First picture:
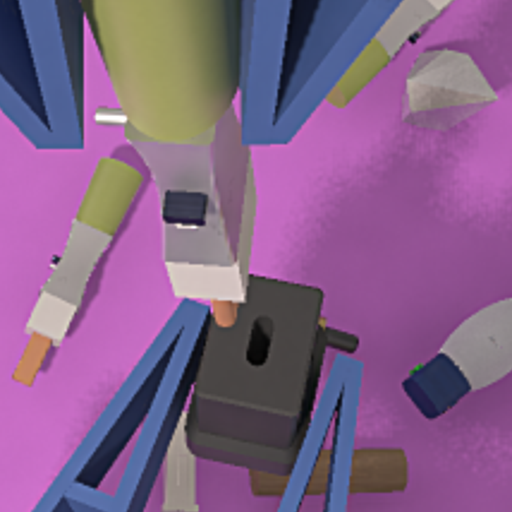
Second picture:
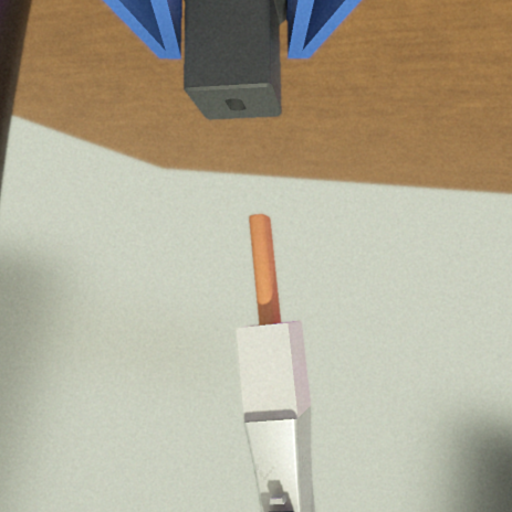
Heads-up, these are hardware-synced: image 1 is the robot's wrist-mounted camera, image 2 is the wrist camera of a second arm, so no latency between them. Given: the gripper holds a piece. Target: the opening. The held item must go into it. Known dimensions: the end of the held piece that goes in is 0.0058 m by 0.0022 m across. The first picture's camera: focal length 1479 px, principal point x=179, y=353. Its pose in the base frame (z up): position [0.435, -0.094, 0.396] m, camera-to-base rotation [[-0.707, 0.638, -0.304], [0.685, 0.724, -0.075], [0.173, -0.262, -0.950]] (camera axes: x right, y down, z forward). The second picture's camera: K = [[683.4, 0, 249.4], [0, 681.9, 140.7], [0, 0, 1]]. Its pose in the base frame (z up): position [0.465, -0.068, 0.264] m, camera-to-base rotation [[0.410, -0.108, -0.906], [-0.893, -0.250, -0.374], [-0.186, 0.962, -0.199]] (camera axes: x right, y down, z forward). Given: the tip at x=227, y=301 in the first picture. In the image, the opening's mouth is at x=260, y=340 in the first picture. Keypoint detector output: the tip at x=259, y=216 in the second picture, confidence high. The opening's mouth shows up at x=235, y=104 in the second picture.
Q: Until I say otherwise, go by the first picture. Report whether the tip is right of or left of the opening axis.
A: left
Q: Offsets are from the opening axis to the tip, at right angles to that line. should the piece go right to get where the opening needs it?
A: yes
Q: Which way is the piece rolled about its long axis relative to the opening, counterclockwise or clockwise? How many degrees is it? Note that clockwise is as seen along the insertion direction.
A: 6° counterclockwise
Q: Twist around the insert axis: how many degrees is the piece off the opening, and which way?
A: 6°, counterclockwise
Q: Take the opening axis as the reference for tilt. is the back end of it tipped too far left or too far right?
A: left
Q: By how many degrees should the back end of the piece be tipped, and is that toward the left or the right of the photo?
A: 5°, toward the right.
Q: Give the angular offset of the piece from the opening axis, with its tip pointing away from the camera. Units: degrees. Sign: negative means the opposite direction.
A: -1
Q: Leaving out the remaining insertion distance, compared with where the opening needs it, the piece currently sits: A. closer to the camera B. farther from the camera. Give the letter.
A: A
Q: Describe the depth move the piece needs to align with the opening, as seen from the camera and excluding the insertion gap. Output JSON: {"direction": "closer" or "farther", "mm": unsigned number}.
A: {"direction": "farther", "mm": 1.3}
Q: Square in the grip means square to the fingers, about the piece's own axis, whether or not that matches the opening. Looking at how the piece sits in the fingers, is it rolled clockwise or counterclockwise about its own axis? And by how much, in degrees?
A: 8° clockwise
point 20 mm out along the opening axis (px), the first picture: x=265, y=277
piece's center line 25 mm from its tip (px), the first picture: x=206, y=197
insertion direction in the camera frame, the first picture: [0.02, 0.31, 0.95]
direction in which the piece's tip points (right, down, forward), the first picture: [0.11, 0.32, 0.94]
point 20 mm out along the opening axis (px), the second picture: x=237, y=246
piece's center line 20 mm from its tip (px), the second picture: x=275, y=373
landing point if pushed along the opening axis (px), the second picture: x=257, y=99
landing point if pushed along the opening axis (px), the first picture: x=227, y=350
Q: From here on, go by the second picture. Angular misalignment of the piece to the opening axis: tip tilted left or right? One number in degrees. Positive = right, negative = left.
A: -5
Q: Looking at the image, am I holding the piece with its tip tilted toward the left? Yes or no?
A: Yes
